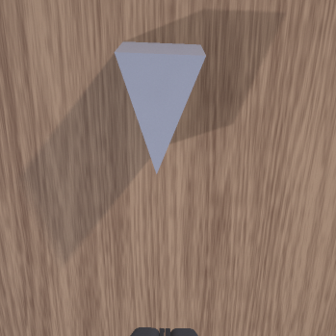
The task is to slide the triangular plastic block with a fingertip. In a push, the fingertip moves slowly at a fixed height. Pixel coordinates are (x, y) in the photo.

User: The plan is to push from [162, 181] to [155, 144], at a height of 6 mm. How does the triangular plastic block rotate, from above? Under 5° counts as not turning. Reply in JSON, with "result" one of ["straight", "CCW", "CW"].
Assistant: {"result": "straight"}
